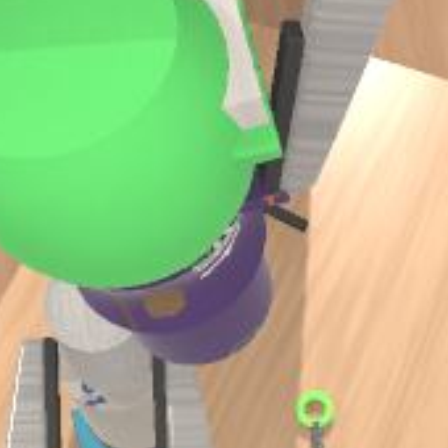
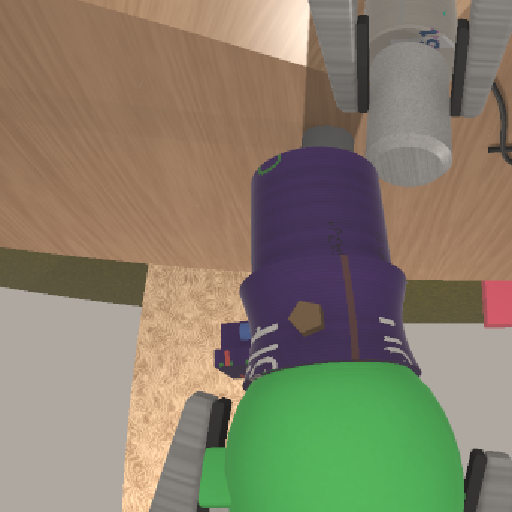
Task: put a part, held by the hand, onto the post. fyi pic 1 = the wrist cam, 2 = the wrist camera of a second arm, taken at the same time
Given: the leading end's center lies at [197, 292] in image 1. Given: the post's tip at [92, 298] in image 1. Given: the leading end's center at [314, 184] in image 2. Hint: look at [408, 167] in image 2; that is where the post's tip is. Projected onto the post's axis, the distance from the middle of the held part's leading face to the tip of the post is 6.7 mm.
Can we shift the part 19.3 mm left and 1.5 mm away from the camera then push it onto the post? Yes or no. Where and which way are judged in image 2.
No. That move goes the wrong way. Tilt the part's tail end 9° left, pivoting on its leading end. Move the part 19.3 mm right and 1.5 mm away from the camera. Then slide it straight on.
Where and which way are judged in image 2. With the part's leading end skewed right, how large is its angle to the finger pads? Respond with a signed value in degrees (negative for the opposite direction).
-18
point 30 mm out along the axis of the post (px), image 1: [64, 228]
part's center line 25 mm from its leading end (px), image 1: [162, 233]
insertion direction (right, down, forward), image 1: [0.13, 0.42, 0.90]
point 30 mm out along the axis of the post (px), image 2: [407, 299]
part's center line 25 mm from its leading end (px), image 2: [323, 298]
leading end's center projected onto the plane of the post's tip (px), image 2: [318, 157]
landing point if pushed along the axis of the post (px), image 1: [199, 306]
